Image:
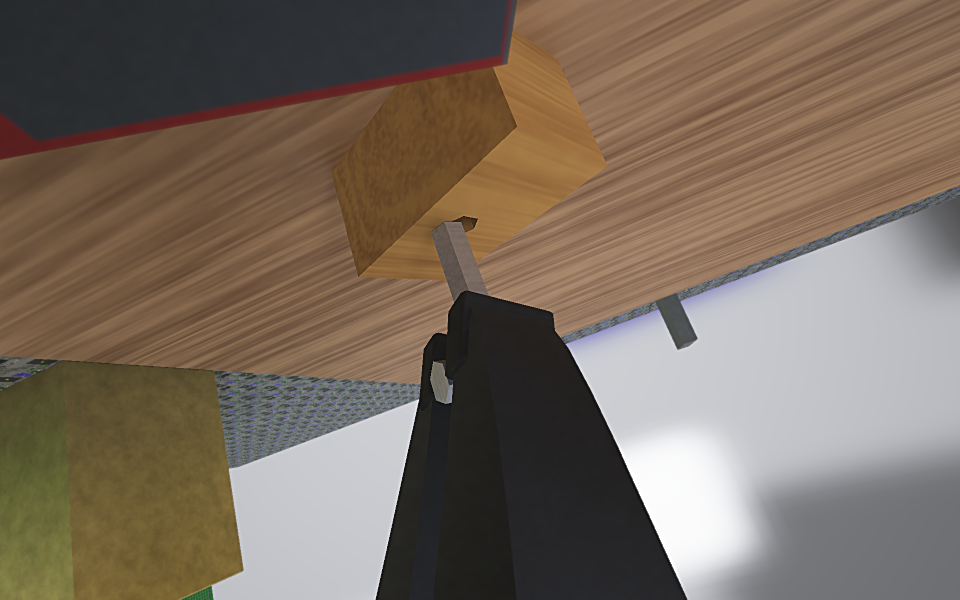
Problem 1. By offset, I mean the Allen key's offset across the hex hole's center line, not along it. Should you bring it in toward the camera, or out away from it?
Out away from it

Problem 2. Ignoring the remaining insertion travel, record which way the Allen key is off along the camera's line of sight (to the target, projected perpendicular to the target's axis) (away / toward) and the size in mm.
Toward, 1.5 mm

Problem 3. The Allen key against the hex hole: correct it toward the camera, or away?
away

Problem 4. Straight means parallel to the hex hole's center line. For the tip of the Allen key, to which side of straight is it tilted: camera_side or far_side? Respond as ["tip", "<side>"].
["tip", "far_side"]

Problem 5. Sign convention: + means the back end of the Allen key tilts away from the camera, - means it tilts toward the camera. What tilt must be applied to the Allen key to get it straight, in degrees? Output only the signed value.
+8

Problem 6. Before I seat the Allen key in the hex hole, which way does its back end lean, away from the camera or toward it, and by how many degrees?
Toward the camera, by 8 degrees.

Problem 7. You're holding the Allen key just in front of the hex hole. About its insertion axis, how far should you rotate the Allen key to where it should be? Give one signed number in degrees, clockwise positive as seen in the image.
+16°

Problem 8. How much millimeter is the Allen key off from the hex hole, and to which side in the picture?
3.3 mm to the left

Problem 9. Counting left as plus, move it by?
-3.3 mm
